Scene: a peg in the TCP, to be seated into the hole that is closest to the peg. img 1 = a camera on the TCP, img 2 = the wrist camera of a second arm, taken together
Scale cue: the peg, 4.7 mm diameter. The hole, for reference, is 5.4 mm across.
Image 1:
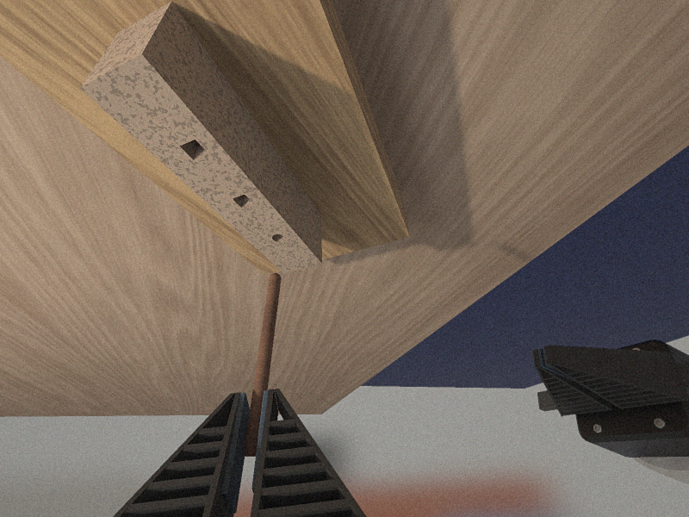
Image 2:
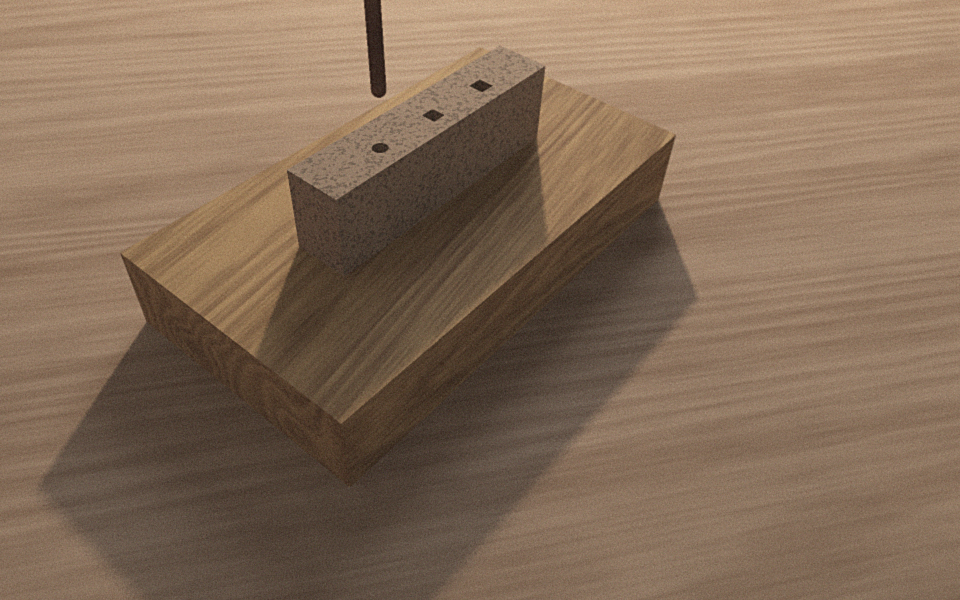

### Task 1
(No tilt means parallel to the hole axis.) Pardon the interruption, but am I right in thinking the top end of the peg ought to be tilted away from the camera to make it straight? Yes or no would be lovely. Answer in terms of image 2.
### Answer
No
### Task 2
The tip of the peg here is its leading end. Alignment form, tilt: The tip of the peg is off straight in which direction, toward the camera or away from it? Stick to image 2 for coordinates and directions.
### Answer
The tip is off straight by 3° toward the camera.
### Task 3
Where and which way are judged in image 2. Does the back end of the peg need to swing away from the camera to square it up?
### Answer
No
